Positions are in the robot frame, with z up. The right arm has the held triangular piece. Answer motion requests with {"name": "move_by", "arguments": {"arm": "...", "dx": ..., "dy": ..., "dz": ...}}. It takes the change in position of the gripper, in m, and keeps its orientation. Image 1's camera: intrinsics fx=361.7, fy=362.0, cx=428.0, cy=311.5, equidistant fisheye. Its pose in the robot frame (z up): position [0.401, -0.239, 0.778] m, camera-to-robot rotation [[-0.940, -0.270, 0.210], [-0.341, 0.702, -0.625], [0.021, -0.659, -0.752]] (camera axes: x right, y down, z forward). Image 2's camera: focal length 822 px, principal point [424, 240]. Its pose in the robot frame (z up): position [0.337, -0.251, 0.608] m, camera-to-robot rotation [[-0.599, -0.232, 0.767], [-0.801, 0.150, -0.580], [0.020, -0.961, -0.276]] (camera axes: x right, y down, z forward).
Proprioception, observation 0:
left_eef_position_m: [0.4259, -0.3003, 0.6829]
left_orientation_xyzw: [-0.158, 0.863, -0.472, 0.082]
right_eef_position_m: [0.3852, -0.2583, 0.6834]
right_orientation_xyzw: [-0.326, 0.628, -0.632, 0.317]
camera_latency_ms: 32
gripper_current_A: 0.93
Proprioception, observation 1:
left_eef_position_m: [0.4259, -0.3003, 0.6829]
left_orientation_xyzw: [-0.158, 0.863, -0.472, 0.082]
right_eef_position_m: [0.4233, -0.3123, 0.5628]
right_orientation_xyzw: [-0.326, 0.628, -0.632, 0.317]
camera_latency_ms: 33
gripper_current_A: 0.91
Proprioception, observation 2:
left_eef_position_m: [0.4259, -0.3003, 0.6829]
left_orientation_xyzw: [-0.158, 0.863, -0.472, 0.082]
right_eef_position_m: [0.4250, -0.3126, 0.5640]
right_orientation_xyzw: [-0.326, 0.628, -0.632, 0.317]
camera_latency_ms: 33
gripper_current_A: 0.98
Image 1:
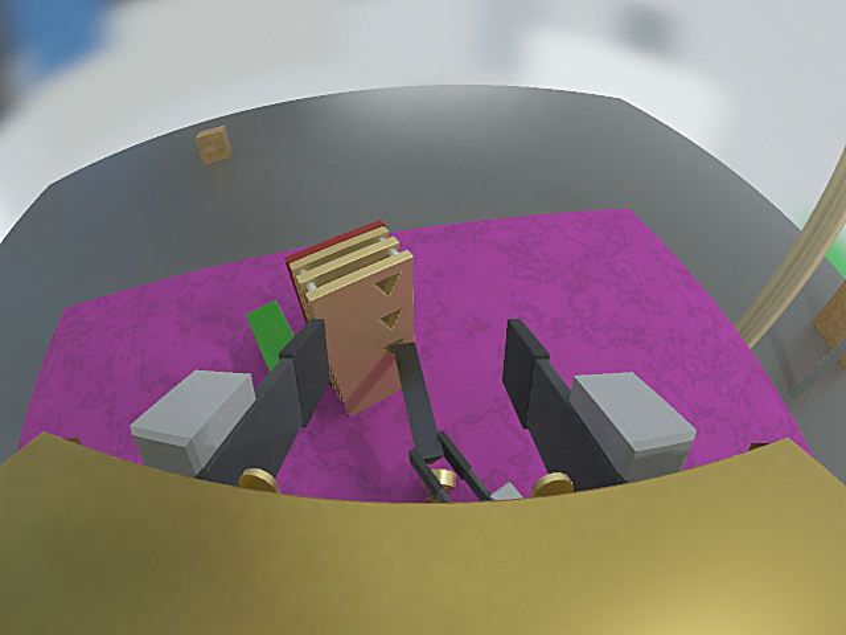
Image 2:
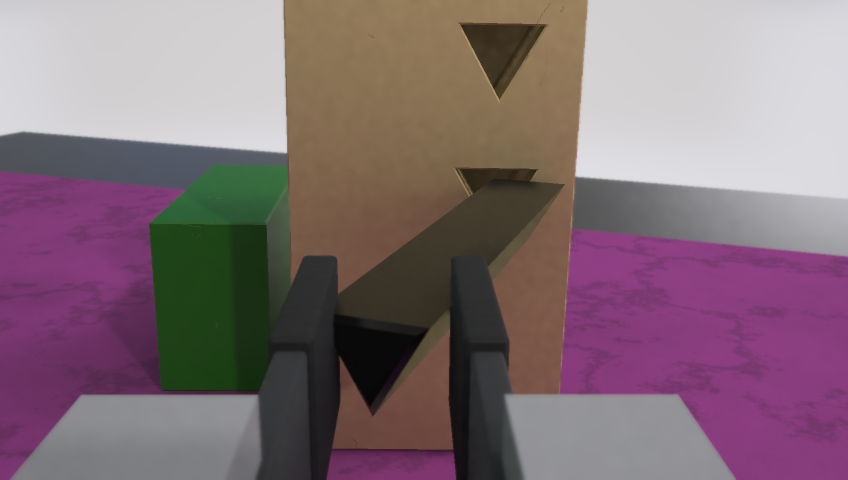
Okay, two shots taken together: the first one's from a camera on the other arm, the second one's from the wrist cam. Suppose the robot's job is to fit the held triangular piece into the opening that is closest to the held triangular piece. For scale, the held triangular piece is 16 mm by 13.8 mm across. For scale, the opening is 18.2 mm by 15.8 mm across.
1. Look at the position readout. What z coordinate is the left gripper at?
0.6829 m
